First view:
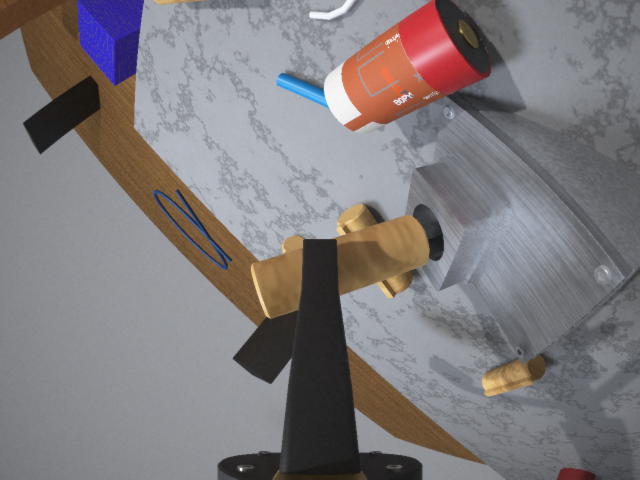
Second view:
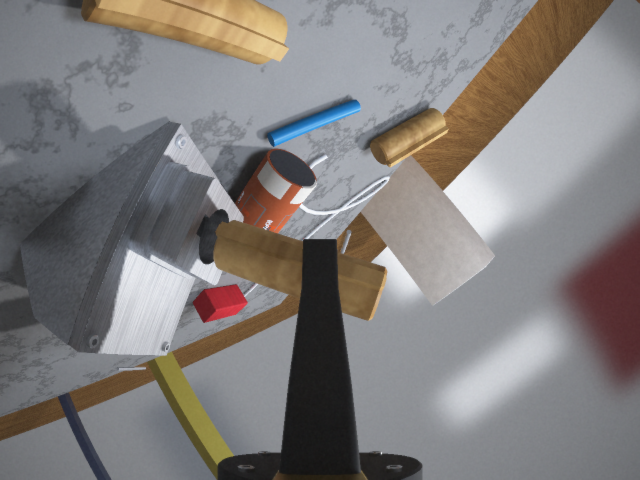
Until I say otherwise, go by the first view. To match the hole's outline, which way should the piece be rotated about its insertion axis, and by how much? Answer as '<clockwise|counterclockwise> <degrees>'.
counterclockwise 11
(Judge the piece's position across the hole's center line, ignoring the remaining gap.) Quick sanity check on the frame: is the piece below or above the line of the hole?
Below
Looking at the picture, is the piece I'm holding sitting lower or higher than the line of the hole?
lower
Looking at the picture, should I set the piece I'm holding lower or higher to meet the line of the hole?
higher
